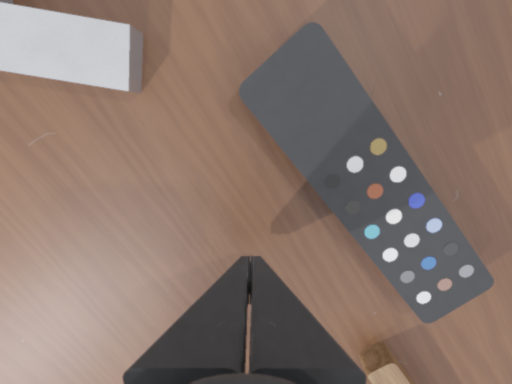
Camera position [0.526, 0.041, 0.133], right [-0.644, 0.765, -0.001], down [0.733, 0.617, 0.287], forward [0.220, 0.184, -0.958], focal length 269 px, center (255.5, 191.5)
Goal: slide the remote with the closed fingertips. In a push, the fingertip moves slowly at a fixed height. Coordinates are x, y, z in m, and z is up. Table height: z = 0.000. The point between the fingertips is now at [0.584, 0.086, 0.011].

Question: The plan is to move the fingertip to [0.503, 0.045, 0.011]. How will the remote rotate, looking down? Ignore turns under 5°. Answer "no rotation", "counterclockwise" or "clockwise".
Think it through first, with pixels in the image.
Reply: The push goes from [250, 260] to [299, 74].
In the image, it goes mostly up.
The center of mass is at [372, 192].
The push's line passes left of the center of mass.
Pushing up, left of the center of mass, turns it clockwise.
Answer: clockwise
